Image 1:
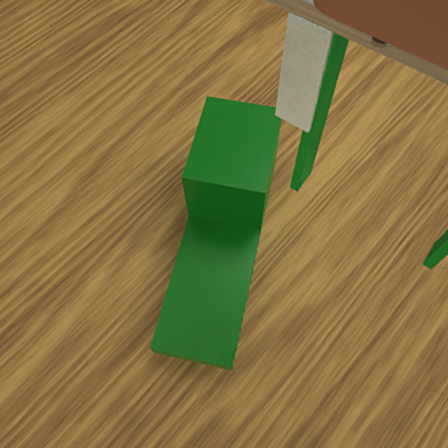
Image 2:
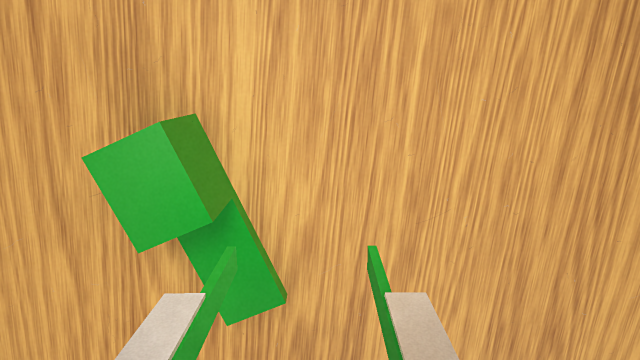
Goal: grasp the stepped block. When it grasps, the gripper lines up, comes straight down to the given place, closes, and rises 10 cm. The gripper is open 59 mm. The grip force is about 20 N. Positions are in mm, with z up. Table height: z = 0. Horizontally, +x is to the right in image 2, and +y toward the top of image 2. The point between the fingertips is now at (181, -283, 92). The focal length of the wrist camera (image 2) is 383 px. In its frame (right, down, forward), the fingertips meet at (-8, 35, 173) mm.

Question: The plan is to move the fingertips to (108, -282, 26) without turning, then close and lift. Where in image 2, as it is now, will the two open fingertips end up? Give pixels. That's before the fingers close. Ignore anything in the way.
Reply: (141, 210) and (236, 209)

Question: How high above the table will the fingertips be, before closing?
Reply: 26 mm

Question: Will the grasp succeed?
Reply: Yes.

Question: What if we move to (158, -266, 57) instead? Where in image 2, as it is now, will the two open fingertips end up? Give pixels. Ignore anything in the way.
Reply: (205, 199) and (316, 198)

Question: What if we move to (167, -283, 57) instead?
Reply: (223, 229) and (332, 228)

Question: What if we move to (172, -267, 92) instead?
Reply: (213, 225) and (346, 224)
